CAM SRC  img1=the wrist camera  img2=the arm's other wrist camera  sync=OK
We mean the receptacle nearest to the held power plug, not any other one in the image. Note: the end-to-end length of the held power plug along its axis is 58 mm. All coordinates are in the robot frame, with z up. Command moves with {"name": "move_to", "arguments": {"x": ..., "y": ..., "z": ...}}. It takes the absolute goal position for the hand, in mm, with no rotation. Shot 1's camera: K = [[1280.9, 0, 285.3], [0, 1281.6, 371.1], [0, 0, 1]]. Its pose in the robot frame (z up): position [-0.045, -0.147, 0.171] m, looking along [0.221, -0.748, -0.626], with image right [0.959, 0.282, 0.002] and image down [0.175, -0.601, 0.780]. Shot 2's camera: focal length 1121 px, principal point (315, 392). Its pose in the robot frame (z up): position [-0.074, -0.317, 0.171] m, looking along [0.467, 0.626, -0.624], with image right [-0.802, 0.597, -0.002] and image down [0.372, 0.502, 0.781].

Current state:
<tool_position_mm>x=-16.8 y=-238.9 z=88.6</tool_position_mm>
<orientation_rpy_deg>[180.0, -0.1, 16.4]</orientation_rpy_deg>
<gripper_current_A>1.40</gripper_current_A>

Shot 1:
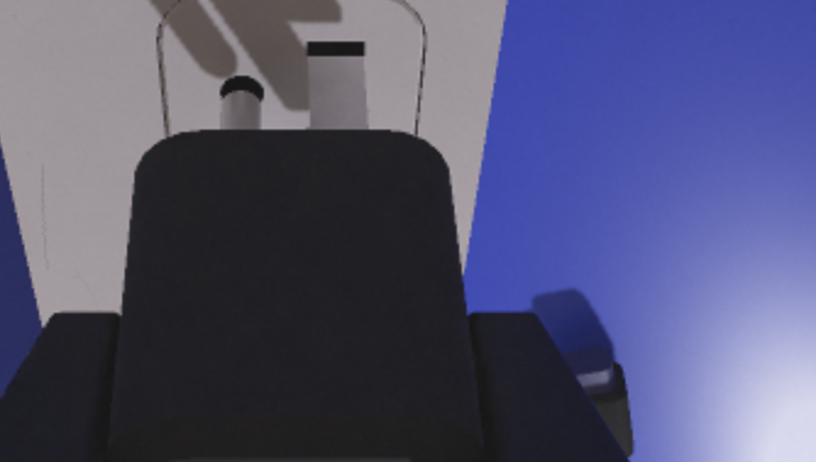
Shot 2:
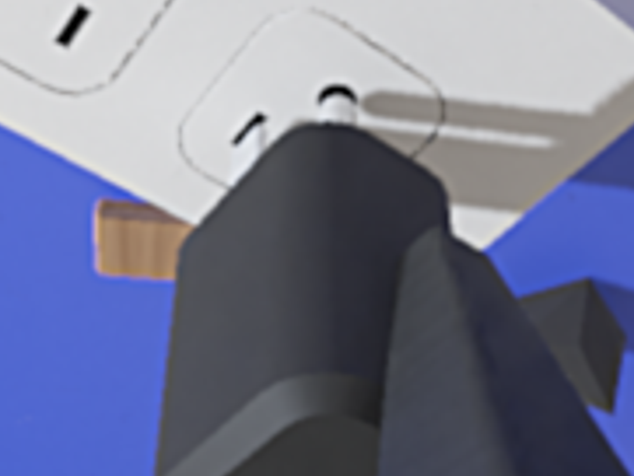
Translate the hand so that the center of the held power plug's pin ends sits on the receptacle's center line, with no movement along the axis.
{"name": "move_to", "arguments": {"x": -16.7, "y": -238.9, "z": 88.6}}

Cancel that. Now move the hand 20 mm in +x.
{"name": "move_to", "arguments": {"x": 3.2, "y": -238.9, "z": 88.6}}
